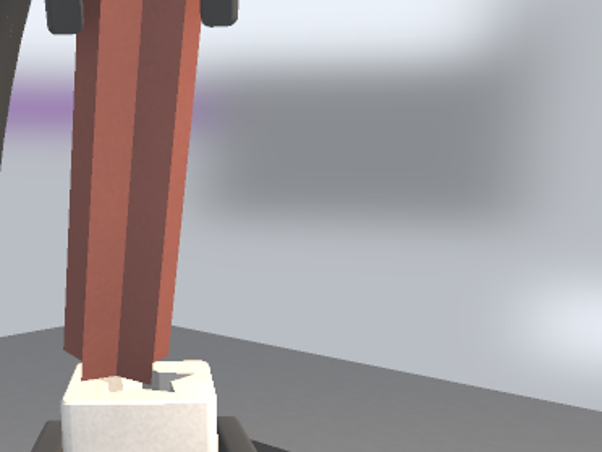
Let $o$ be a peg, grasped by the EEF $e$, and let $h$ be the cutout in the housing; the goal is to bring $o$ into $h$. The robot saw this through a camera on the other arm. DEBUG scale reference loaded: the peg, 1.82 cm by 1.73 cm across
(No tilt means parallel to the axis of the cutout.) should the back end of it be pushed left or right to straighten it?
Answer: left
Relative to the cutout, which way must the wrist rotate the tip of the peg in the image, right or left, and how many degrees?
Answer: Right, 6 degrees
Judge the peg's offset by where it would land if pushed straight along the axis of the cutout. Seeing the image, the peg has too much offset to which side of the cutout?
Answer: The left
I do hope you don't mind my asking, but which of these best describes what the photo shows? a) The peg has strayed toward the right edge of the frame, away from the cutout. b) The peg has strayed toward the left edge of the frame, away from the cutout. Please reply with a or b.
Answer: b
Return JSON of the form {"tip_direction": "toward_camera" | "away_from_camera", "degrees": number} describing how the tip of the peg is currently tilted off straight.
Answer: {"tip_direction": "away_from_camera", "degrees": 14}
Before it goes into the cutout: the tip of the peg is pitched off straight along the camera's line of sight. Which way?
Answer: Away from the lens
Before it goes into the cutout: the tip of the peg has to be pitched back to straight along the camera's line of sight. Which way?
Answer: Toward the lens
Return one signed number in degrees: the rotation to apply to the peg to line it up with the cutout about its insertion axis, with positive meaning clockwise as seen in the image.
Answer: 4
